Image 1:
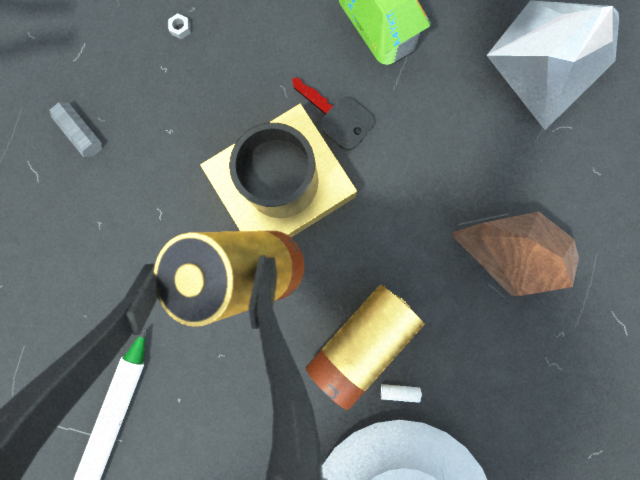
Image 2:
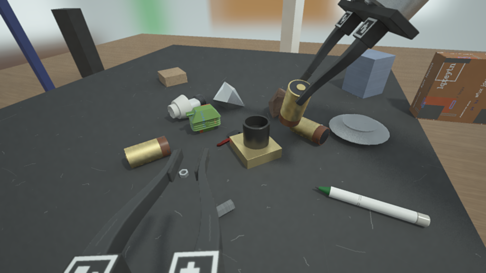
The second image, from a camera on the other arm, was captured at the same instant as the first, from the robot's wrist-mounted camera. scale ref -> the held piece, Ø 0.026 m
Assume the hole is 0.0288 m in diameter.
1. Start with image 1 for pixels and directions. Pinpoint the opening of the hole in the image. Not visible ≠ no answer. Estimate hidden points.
(271, 164)
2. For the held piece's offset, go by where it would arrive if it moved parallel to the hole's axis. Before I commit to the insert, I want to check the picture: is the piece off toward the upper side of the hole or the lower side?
It's off toward the lower side in the picture.
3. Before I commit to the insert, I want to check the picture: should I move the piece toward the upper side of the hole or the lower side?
Move it toward the upper side in the picture.
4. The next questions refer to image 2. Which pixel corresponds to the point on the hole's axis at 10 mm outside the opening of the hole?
(256, 114)
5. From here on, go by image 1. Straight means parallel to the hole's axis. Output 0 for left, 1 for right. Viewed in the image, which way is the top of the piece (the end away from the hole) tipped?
0
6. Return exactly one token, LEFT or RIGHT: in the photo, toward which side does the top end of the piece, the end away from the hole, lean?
LEFT
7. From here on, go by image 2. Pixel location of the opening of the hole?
(256, 121)
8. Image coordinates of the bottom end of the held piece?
(289, 118)
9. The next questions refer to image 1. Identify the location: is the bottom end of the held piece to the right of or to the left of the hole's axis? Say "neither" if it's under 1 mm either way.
right
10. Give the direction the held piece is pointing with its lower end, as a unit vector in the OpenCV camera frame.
[0.35, -0.02, 0.94]
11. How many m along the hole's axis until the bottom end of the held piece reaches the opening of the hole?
0.0044 m
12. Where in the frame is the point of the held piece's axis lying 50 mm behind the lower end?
(191, 279)
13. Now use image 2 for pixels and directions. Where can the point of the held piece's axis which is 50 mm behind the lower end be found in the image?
(300, 87)
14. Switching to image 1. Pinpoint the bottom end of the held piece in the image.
(272, 264)
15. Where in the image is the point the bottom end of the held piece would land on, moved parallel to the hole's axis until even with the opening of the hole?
(274, 265)
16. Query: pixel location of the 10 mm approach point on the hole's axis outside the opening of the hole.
(268, 157)
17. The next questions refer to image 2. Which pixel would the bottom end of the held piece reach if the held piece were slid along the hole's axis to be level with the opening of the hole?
(288, 122)
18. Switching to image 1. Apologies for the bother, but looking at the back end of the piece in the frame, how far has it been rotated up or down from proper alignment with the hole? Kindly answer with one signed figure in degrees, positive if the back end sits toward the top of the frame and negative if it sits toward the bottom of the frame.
-7°
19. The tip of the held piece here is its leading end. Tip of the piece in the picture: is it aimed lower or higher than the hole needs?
higher
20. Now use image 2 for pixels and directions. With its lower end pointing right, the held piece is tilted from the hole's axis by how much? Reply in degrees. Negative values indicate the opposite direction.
-8
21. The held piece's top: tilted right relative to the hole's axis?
yes
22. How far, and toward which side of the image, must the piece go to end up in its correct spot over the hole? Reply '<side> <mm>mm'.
left 39.7mm
